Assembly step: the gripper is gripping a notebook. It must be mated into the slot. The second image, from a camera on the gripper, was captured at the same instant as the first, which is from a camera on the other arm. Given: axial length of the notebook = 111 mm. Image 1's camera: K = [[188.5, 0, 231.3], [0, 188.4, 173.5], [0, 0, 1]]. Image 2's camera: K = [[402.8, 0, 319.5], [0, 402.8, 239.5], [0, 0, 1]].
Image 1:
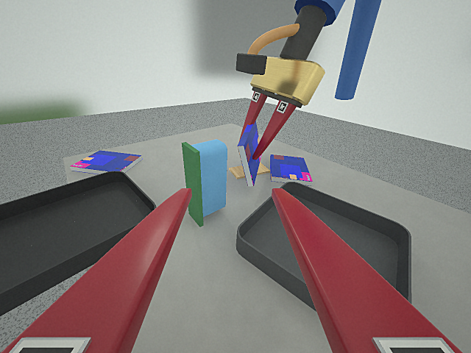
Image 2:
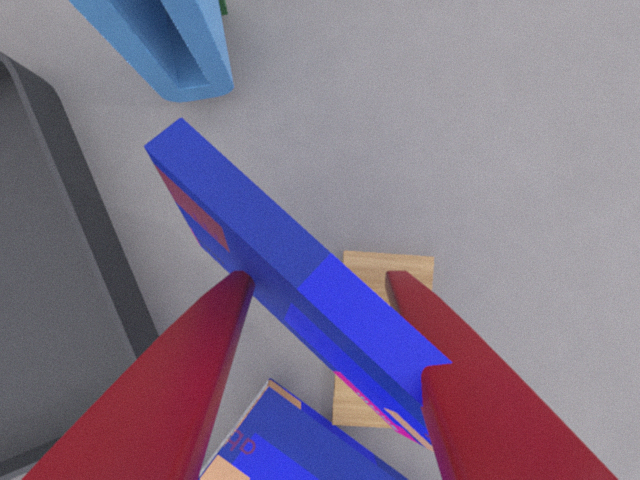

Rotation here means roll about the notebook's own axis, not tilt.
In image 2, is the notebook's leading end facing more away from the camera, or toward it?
away
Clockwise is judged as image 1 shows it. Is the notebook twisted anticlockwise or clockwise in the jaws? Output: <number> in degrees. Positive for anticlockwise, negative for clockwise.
11
